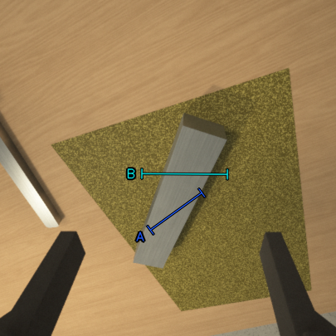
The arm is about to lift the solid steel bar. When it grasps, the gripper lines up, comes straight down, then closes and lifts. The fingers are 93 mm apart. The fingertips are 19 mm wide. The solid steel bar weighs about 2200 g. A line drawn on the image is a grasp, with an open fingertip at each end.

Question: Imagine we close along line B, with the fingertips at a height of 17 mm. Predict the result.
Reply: It swings in the fingers, since they grip too far from its center of mass.
